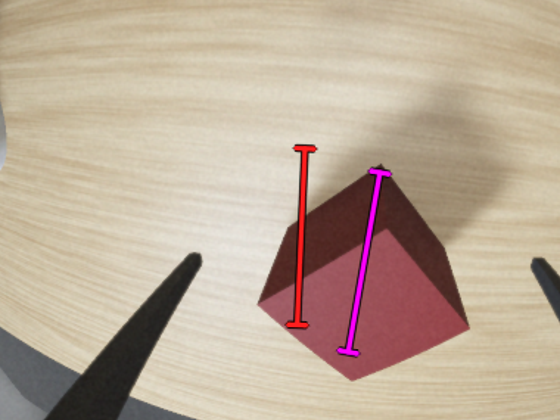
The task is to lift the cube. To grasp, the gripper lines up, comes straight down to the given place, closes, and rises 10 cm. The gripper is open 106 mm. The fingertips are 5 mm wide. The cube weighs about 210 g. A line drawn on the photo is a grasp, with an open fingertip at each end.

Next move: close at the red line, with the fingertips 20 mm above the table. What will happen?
It slips out as the fingers close.
